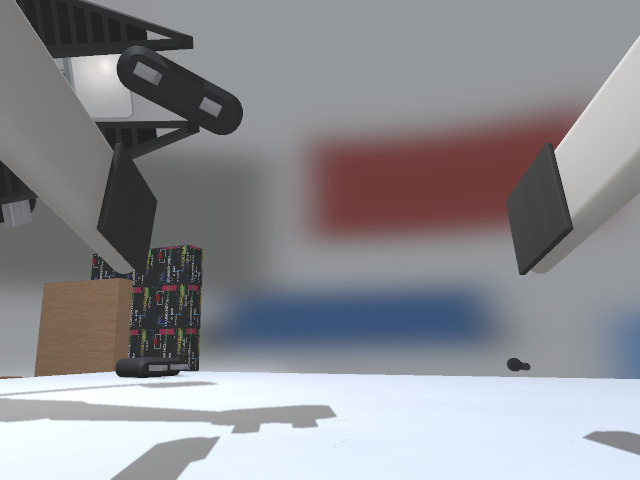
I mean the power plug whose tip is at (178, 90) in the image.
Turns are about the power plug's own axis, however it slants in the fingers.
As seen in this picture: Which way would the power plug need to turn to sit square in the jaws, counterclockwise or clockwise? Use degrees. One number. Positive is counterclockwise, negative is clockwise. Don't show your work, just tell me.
29

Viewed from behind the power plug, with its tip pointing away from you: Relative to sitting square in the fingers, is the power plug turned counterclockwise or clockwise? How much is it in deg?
29° counterclockwise

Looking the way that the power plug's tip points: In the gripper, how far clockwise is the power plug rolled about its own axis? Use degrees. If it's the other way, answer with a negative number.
-29
